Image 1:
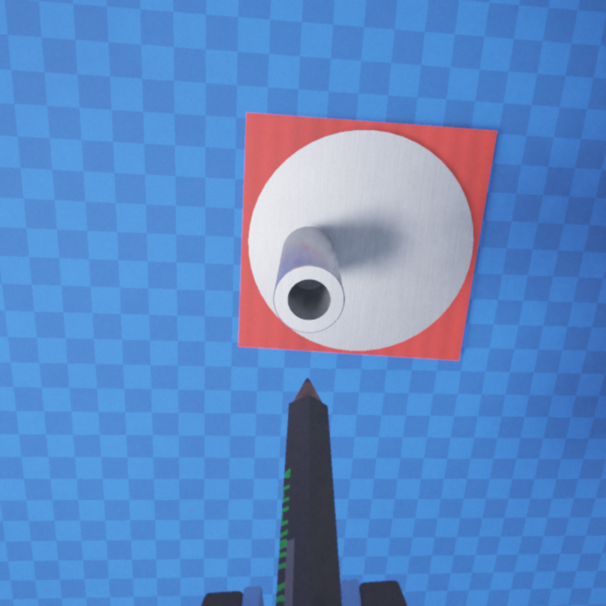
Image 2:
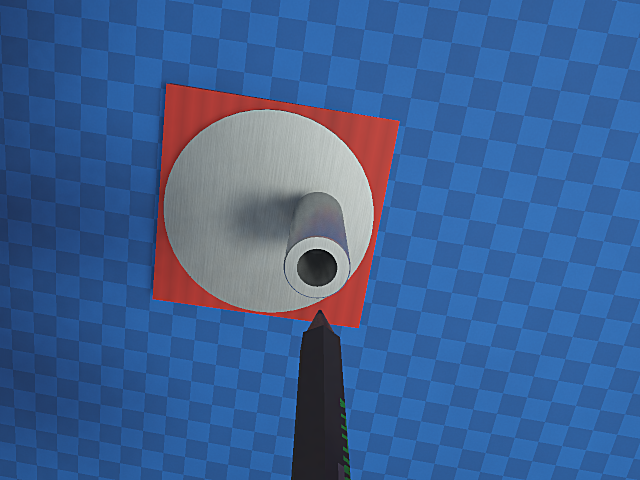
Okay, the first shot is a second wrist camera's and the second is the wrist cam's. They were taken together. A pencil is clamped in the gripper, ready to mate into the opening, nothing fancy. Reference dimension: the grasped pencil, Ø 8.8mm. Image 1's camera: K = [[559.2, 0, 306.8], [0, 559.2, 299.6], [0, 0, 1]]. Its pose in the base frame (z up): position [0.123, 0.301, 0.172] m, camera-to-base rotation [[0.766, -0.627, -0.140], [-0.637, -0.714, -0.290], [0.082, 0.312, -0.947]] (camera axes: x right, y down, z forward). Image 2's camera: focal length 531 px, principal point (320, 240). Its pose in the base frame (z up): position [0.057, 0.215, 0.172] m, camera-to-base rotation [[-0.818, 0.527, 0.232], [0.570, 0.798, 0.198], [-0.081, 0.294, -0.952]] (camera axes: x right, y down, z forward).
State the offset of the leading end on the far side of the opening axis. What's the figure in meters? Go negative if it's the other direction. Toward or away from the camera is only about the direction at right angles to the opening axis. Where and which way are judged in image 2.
-0.005
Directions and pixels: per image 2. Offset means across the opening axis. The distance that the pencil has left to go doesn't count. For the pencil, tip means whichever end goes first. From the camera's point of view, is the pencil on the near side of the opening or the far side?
The near side.
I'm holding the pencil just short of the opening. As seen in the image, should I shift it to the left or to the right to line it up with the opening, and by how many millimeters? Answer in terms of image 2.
To the left, 1 mm
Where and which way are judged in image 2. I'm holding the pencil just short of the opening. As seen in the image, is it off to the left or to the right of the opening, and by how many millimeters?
To the right, 1 mm
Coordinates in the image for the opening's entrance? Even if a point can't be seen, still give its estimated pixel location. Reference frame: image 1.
(309, 299)
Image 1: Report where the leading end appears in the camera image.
(307, 379)
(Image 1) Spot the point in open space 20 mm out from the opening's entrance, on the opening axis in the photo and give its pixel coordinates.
(309, 324)
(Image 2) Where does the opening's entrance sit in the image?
(317, 267)
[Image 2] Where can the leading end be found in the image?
(320, 311)
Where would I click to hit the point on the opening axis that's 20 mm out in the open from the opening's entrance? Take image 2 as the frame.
(316, 294)
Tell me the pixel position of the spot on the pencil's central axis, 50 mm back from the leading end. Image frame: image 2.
(320, 464)
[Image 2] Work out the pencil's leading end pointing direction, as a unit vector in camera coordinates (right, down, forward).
[0.00, -0.31, 0.95]
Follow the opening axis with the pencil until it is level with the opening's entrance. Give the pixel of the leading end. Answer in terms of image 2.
(320, 252)
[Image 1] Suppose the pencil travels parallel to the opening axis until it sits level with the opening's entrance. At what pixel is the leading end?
(307, 316)
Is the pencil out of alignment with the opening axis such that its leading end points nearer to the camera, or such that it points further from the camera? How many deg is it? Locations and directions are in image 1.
0.0°
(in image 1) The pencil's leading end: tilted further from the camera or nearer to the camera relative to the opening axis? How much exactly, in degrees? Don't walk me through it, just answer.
0.0°
